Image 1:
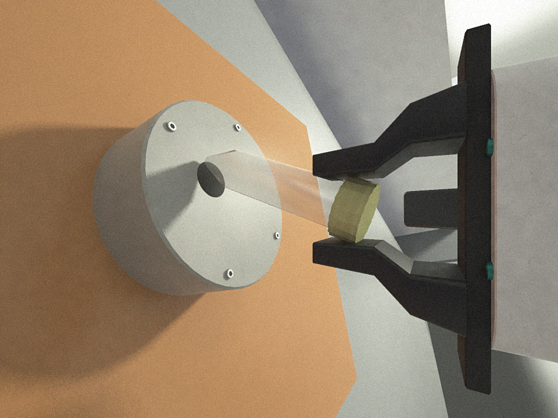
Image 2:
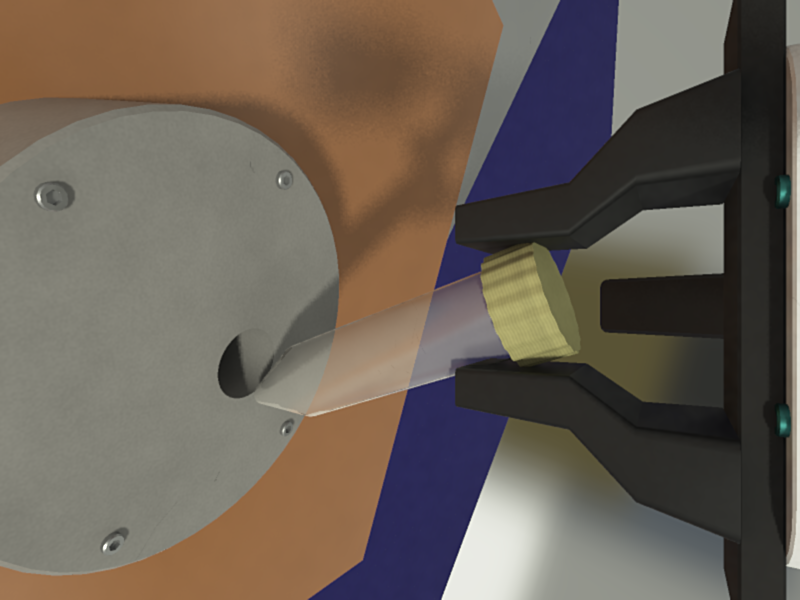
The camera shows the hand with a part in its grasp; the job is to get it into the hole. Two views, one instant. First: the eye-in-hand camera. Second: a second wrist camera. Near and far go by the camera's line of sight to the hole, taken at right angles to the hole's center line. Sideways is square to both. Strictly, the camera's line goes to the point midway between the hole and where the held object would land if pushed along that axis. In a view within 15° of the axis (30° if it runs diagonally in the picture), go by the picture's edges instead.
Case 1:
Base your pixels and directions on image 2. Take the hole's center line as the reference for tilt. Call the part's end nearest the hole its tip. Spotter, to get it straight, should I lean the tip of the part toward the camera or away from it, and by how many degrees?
Toward the camera, 15.2°
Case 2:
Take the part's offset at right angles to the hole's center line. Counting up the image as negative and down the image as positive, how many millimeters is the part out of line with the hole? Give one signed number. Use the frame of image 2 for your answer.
+6.6 mm
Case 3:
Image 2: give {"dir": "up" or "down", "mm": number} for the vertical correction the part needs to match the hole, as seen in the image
{"dir": "up", "mm": 6.6}
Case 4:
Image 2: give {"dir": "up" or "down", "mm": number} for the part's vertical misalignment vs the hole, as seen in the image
{"dir": "down", "mm": 6.6}
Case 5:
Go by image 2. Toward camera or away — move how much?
7.2 mm toward the camera.
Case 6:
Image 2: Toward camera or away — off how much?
7.2 mm away from the camera.
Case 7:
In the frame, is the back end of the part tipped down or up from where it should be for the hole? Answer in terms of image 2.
up
